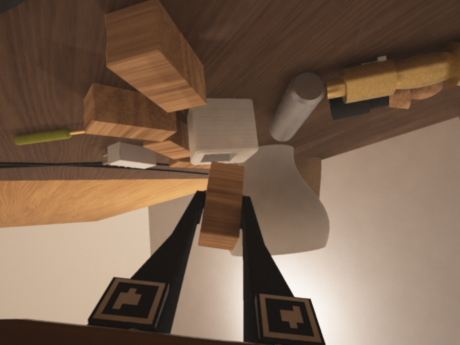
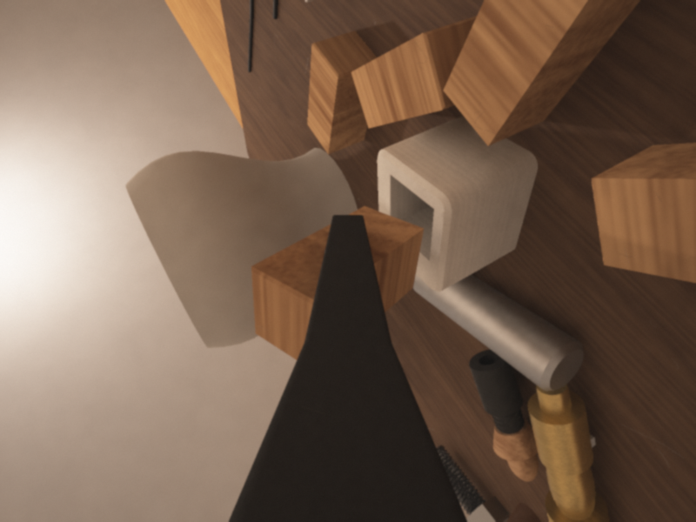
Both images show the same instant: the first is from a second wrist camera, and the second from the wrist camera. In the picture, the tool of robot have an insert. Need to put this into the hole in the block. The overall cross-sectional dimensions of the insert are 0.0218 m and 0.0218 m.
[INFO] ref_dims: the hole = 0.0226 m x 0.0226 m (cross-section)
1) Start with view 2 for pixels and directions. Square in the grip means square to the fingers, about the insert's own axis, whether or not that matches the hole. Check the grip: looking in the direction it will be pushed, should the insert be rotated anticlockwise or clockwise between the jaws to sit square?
It should be rotated anticlockwise between the jaws.
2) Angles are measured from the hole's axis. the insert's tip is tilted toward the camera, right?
no
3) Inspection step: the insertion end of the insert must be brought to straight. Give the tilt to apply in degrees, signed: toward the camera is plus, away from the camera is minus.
26°
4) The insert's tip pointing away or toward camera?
away
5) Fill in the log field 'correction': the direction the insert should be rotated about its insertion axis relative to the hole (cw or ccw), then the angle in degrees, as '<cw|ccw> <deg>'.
cw 5
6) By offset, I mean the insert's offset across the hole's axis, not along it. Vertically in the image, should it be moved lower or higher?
Higher
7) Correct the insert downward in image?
No
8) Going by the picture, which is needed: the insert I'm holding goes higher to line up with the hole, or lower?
higher
